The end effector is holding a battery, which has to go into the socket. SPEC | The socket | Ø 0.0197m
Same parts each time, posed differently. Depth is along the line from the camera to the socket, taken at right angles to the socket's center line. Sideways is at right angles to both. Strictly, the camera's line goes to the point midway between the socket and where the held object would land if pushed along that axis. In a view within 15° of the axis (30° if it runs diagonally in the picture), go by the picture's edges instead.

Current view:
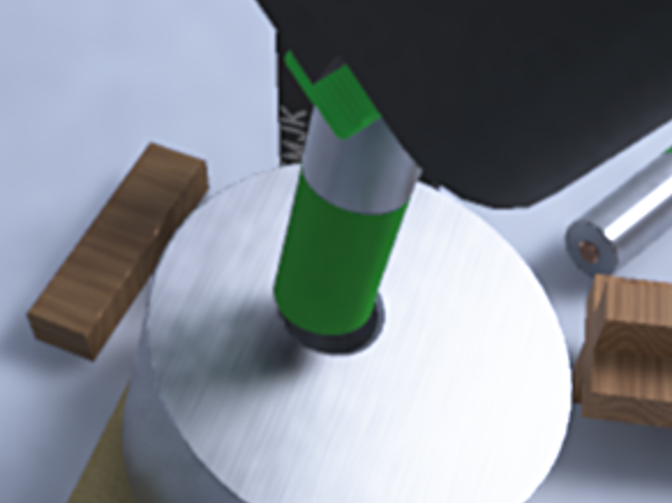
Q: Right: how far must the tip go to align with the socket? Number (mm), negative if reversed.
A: +2

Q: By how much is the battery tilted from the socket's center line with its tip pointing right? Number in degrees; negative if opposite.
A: +7

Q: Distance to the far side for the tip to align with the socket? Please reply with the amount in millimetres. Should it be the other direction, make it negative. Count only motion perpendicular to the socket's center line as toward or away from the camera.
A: +5

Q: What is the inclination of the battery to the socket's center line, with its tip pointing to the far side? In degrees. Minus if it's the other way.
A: -9
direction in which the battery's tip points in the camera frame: [-0.17, 0.53, 0.83]

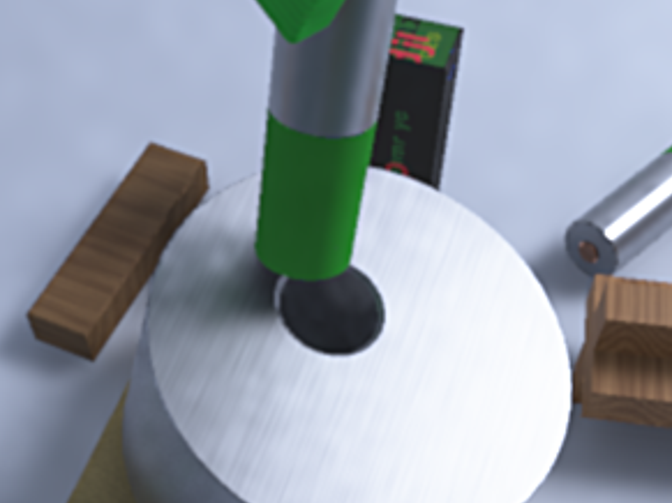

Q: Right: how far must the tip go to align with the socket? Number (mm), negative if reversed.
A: +9

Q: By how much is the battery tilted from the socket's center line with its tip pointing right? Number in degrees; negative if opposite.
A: +14

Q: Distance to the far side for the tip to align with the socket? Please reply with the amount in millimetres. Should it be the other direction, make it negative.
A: -4

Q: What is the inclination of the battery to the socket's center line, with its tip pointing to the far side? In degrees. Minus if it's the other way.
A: -16
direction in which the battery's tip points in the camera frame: [-0.10, 0.66, 0.74]

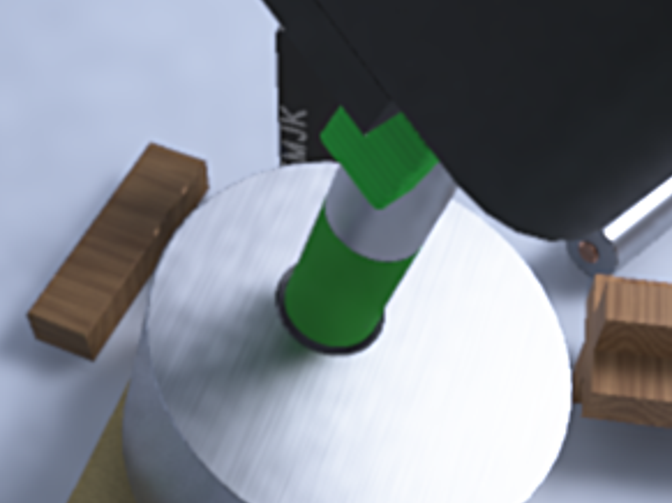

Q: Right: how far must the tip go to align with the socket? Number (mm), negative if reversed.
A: 0

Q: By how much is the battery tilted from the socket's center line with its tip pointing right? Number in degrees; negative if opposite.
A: 0

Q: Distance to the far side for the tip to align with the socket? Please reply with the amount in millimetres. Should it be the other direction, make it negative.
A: 0

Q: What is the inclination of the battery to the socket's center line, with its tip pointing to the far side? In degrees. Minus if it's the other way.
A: 0
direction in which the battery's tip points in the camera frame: [-0.23, 0.36, 0.90]

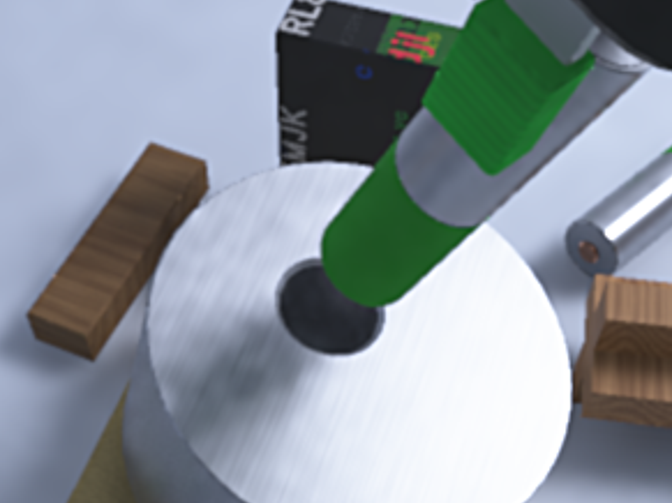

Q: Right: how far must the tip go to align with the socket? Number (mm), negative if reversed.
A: -2

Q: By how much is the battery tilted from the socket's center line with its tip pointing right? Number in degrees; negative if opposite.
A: -10

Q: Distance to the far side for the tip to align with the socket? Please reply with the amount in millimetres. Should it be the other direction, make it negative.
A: +1

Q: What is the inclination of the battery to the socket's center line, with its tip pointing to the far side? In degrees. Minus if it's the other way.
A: +1
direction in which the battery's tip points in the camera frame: [-0.37, 0.26, 0.89]

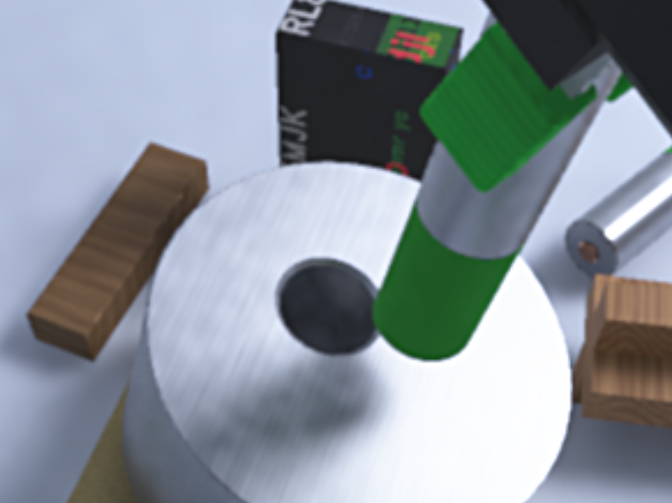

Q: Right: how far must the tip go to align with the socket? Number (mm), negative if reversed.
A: -16

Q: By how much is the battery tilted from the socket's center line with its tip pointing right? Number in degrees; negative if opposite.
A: +6

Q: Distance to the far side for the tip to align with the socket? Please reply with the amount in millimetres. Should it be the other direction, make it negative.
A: +3

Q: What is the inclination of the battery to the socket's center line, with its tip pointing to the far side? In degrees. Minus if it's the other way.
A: -2
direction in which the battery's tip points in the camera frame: [-0.16, 0.44, 0.89]

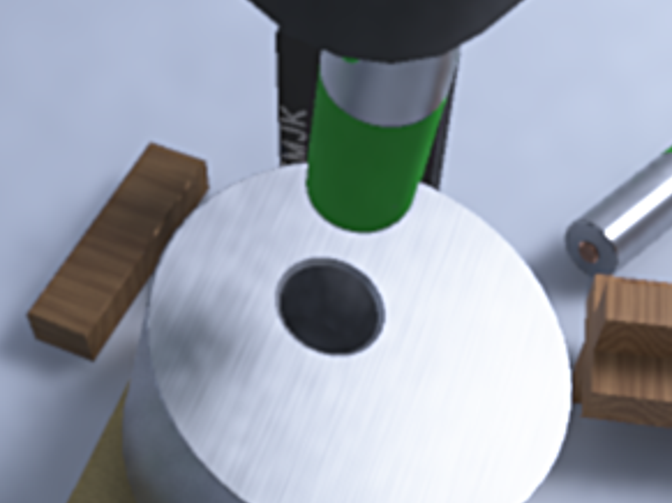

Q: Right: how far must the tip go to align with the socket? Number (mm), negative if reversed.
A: +5

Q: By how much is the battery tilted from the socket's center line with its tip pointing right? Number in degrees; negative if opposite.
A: +7

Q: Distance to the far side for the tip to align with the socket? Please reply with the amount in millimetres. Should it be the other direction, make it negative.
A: -2

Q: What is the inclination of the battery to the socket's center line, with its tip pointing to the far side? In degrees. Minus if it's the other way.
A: +9
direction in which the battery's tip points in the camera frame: [-0.06, 0.28, 0.96]
